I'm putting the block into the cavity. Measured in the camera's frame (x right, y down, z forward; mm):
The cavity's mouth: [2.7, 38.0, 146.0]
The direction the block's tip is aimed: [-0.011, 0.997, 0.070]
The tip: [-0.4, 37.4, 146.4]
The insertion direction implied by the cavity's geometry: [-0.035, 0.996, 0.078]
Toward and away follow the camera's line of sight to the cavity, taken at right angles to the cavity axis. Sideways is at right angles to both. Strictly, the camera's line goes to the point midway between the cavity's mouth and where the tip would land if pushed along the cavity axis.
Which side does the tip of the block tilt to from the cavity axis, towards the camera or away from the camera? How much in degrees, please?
0°

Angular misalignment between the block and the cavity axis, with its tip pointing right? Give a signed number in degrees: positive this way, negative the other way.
1

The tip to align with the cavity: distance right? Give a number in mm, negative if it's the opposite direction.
3.2

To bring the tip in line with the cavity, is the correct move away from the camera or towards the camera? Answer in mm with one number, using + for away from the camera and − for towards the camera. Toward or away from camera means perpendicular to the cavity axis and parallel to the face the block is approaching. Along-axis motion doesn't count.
-0.4
